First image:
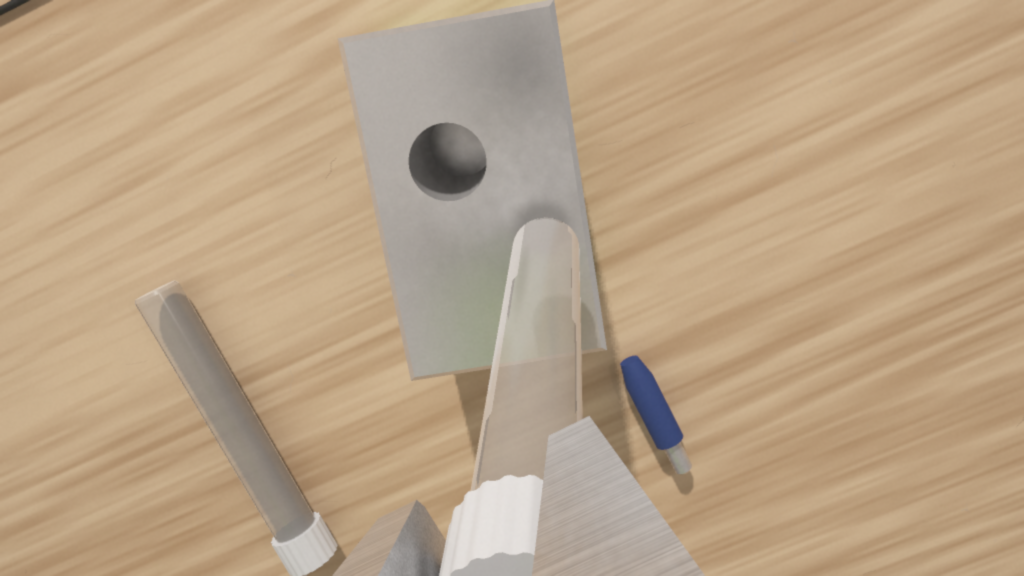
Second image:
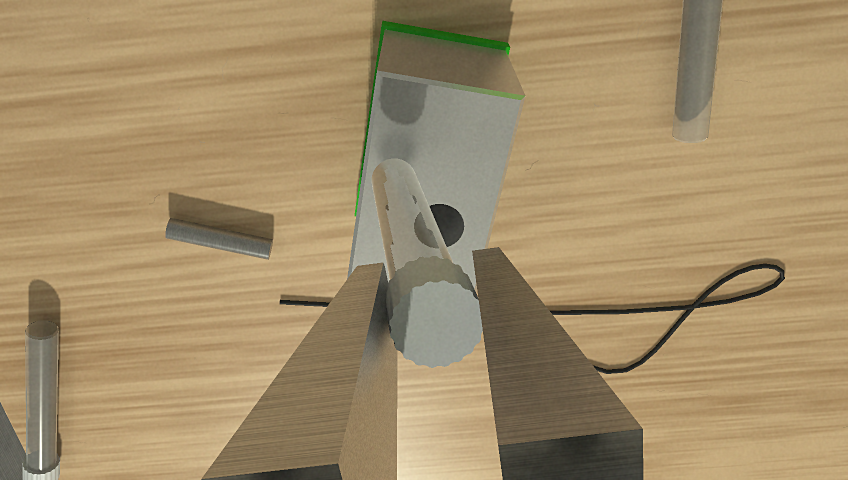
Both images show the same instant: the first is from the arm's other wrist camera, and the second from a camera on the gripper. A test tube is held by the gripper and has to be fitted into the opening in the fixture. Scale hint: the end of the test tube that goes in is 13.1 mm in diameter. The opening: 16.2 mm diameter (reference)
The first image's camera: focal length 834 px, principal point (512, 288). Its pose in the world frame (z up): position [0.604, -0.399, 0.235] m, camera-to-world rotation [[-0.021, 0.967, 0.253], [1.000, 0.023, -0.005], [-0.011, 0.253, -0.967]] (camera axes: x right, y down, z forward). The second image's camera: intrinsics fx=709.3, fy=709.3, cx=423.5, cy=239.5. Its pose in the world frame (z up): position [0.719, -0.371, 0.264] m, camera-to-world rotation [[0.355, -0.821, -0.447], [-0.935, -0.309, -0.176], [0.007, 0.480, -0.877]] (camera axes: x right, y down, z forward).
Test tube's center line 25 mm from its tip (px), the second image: (401, 204)
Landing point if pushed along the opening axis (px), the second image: (394, 164)
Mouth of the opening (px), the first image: (447, 162)
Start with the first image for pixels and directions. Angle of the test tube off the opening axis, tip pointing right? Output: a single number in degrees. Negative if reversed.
3.2
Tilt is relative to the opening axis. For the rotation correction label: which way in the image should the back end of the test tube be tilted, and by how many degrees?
Right, 3.2°
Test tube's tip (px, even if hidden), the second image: (393, 179)
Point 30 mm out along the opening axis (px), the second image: (441, 275)
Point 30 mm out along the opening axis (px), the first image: (432, 181)
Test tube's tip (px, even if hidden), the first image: (546, 247)
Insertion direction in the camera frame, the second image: [-0.01, -0.48, 0.88]
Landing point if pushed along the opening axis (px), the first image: (544, 236)
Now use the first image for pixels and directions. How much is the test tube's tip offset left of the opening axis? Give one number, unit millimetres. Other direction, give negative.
-20.2
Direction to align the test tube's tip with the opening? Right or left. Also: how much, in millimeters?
20.2 mm left
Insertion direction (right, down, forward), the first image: [0.01, -0.25, 0.97]
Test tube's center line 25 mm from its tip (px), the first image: (541, 302)
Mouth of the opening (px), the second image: (439, 226)
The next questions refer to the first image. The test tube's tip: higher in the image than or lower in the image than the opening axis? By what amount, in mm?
15.5 mm lower
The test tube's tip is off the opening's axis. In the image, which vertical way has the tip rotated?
Up
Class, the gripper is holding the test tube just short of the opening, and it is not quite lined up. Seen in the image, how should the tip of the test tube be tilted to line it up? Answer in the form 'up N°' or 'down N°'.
down 10.3°
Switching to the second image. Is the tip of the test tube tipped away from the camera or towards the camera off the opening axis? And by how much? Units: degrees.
8.7 degrees away
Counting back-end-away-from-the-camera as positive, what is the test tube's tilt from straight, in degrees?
-8.7 degrees
